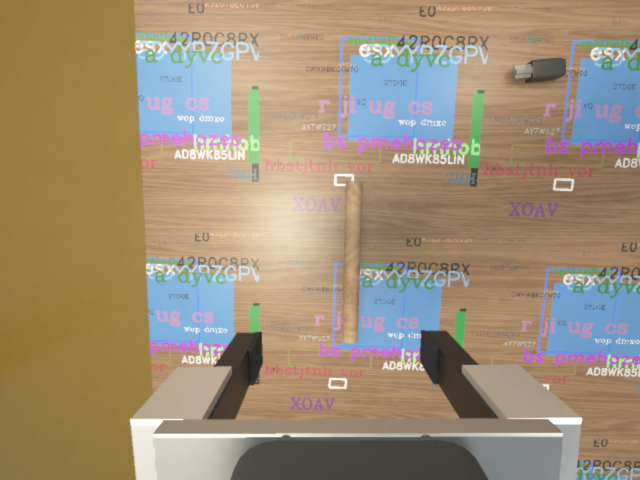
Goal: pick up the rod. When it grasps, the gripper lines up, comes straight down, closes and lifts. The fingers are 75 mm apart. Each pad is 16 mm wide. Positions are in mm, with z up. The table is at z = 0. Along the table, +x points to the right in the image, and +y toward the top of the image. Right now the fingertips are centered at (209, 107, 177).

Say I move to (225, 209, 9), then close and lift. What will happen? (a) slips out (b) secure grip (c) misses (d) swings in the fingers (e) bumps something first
c

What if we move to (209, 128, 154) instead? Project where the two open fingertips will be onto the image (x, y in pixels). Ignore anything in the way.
(270, 290) and (408, 288)

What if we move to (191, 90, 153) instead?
(240, 354) and (373, 353)

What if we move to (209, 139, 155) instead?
(269, 271) and (409, 269)

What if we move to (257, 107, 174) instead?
(362, 344) and (518, 343)
